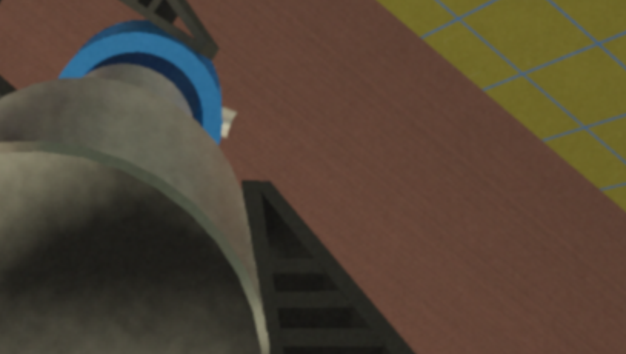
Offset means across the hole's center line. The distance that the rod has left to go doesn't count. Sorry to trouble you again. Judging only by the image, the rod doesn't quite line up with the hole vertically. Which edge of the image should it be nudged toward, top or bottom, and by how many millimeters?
Bottom, 2 mm
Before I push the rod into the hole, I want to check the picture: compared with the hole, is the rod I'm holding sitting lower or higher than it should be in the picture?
higher
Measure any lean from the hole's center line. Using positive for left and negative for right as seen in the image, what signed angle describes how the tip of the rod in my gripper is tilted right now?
-1.8°
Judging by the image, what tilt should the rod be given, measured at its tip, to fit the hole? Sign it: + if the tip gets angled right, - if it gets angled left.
-1.8°
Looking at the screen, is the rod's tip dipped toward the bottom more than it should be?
No
